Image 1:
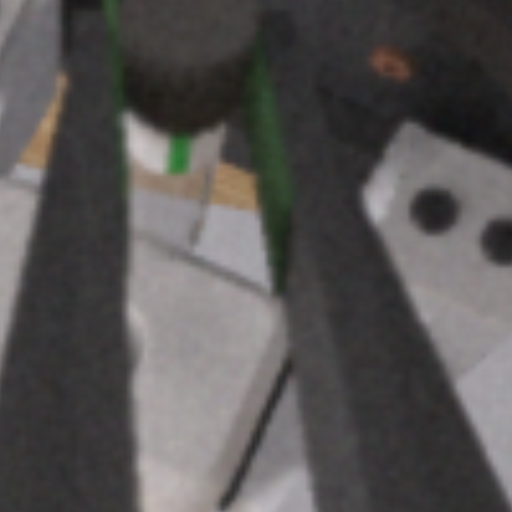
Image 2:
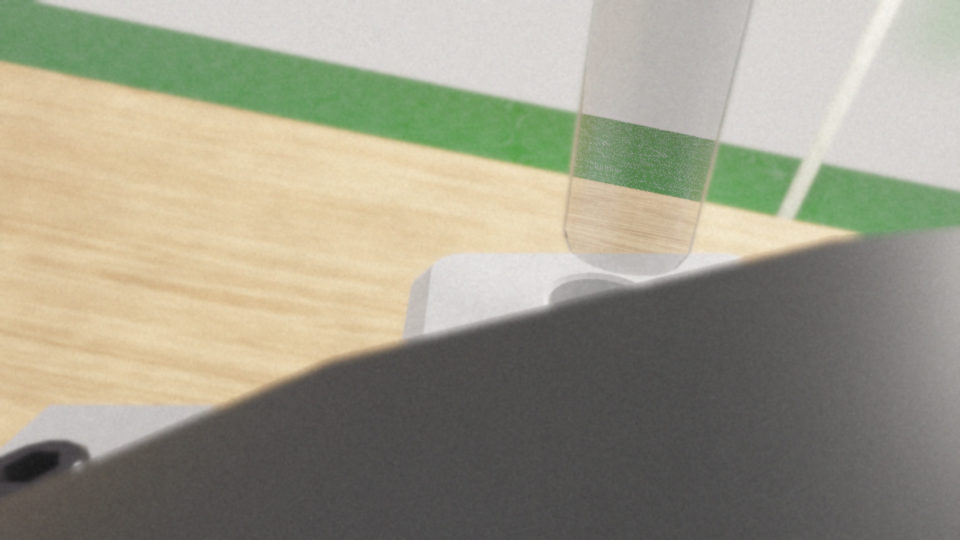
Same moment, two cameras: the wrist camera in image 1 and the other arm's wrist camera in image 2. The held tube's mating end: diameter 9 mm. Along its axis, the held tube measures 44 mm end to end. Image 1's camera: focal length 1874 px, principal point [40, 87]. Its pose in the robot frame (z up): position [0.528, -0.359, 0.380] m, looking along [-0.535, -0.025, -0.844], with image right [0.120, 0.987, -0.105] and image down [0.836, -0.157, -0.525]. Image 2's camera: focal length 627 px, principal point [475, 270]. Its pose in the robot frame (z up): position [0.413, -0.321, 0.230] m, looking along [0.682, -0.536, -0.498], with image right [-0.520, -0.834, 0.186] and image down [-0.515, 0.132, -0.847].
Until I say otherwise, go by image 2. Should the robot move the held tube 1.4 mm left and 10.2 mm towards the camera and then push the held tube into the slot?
Not yet. That move goes the wrong way. Swing the held tube's back end 3° left, pivoting on its tip. Shift the held tube 1.4 mm left and 10.2 mm away from the camera. Then slide it straight in.
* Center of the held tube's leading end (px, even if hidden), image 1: [160, 223]
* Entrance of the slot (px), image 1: [100, 340]
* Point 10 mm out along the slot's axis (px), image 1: [108, 307]
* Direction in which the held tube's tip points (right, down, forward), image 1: [0.00, 0.46, 0.89]
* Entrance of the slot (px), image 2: [599, 300]
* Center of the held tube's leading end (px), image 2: [623, 248]
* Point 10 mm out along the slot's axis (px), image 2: [610, 201]
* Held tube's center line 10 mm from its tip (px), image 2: [651, 106]
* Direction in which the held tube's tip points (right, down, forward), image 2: [-0.06, 0.88, 0.48]
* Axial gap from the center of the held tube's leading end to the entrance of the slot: 10.8 mm
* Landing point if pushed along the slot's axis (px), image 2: [607, 369]
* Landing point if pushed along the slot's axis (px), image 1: [148, 262]
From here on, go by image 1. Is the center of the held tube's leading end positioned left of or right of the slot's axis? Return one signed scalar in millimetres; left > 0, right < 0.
-2.7
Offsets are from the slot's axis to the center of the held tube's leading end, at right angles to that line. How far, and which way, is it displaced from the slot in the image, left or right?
2.7 mm right
